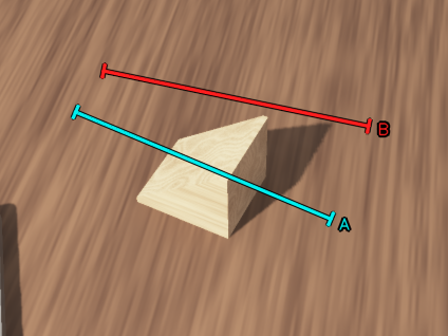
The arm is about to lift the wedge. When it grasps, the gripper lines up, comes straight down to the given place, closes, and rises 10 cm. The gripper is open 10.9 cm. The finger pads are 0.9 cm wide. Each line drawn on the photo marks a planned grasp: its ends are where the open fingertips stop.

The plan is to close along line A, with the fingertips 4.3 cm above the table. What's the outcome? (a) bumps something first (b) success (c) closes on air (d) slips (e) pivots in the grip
c
